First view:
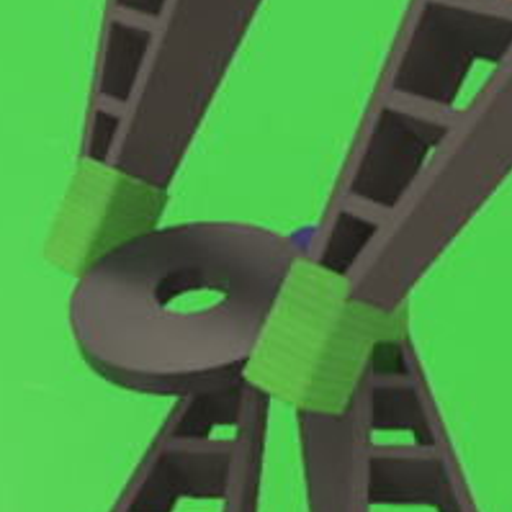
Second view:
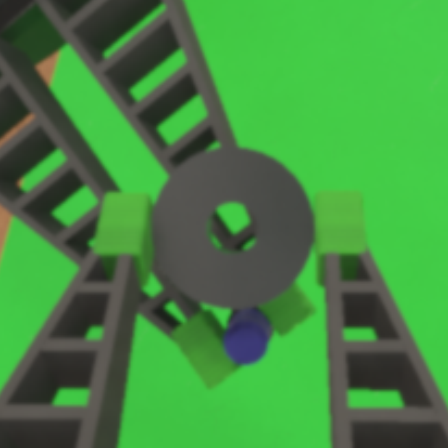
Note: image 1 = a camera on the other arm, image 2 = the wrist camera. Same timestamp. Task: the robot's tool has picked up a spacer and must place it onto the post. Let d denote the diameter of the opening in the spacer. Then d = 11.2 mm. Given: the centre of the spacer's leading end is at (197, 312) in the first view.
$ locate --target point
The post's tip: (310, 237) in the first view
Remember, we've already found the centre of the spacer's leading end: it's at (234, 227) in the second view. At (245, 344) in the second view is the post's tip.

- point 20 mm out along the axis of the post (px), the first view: (301, 133)
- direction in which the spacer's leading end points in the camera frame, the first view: [0.05, 0.77, 0.64]
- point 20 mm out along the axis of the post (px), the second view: (239, 368)
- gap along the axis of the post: 2.6 mm
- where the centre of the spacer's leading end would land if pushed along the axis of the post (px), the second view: (234, 226)
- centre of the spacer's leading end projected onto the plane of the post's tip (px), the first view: (200, 325)
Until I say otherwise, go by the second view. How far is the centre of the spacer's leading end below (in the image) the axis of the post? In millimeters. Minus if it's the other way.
-28.0
